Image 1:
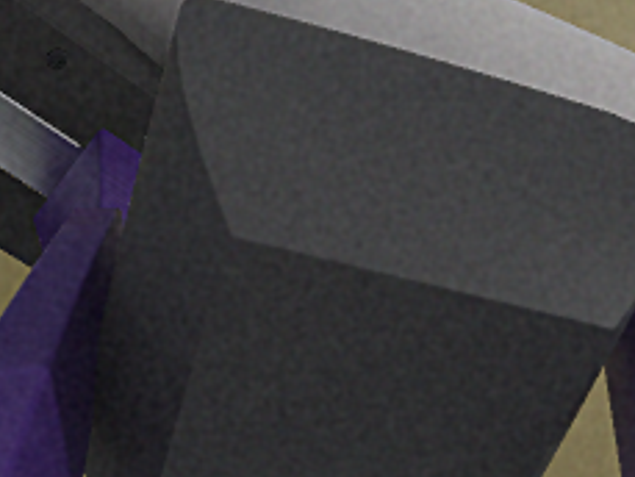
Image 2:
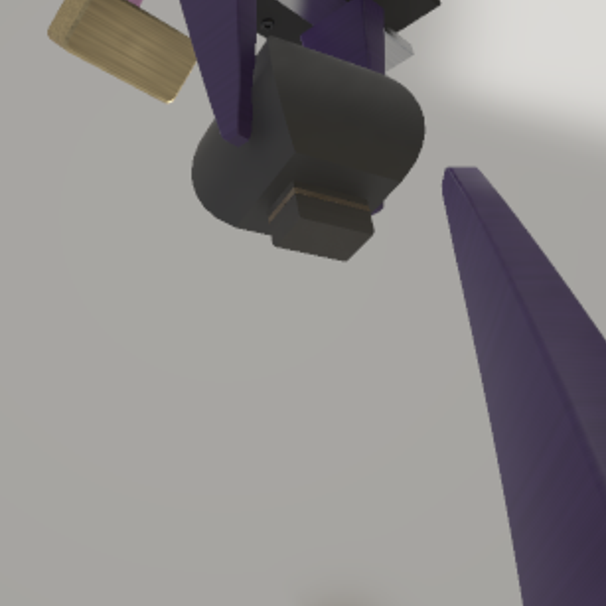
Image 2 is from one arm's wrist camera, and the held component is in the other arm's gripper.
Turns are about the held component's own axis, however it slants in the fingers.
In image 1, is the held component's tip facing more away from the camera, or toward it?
away

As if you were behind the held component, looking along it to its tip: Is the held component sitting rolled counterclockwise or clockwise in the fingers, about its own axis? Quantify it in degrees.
clockwise, 17°

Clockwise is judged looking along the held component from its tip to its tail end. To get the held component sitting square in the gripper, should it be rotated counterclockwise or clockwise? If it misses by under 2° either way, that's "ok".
clockwise

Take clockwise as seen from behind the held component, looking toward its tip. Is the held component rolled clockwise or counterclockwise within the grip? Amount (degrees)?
clockwise, 17°
